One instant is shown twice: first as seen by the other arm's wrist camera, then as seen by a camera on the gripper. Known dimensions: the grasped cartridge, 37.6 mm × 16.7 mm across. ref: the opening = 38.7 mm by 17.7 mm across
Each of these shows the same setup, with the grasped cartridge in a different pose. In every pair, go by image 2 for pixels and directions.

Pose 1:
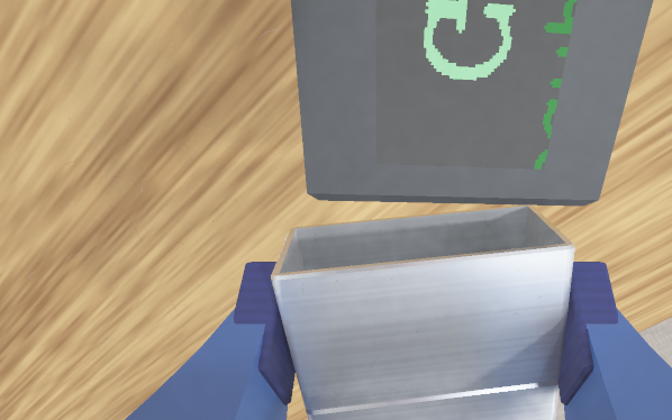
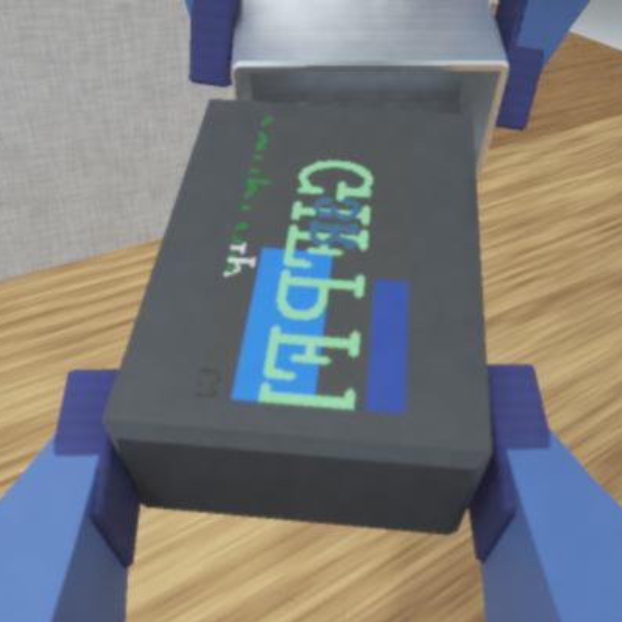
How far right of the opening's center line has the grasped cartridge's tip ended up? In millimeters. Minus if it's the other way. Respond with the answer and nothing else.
-4.6

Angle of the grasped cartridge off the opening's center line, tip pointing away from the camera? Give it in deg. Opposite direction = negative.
4

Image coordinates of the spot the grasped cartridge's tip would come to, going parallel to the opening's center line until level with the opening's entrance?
(336, 129)

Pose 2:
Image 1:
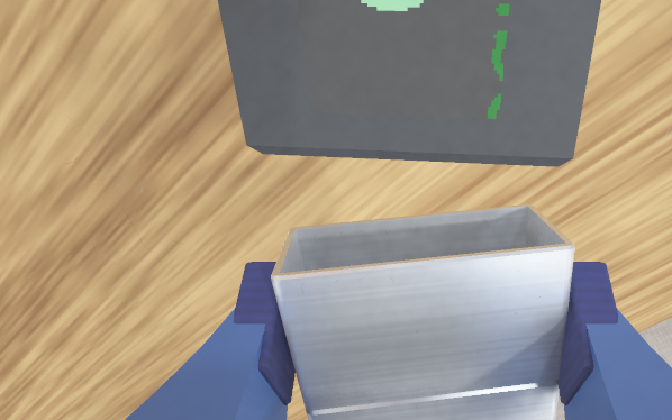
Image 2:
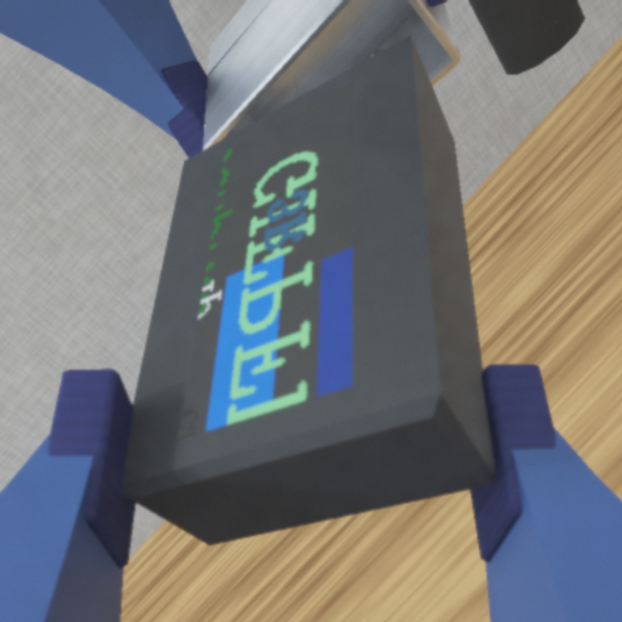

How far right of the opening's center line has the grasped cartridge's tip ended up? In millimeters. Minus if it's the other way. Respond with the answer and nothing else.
-1.9

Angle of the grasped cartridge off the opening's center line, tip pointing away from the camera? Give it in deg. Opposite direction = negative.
0

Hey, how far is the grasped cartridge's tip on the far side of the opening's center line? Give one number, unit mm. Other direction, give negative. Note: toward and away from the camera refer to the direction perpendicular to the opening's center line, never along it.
-2.1

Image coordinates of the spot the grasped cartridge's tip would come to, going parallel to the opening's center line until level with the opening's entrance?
(312, 97)

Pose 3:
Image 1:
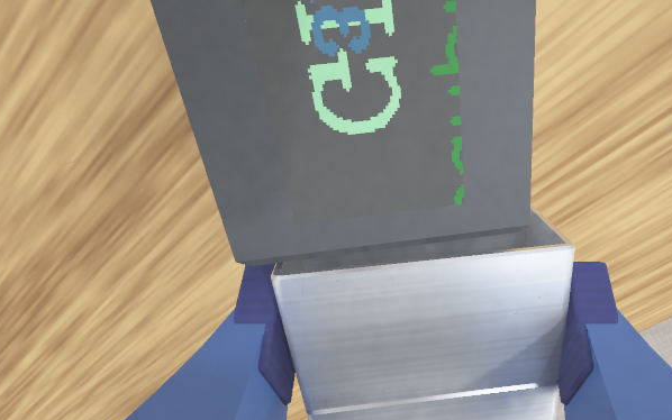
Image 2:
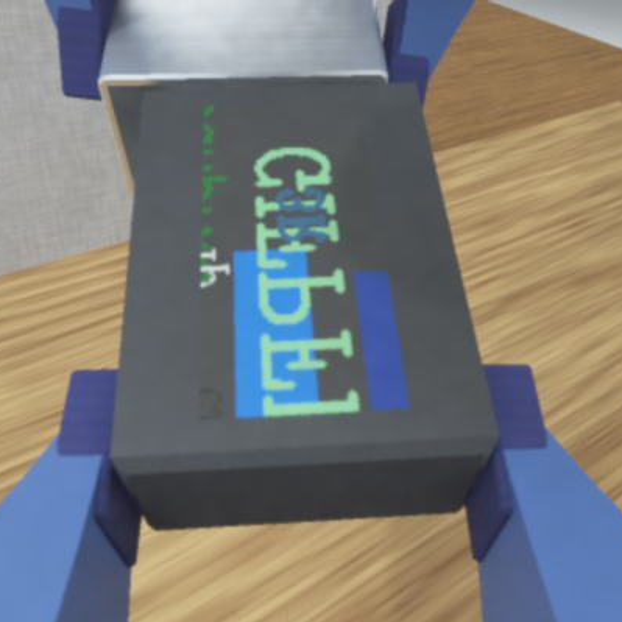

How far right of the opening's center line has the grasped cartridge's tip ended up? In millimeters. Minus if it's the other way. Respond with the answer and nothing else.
5.0

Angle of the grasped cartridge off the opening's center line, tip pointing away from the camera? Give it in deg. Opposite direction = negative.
-1

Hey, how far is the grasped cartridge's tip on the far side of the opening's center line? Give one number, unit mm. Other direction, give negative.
-2.0

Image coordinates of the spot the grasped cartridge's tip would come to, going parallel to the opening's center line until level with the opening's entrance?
(282, 129)
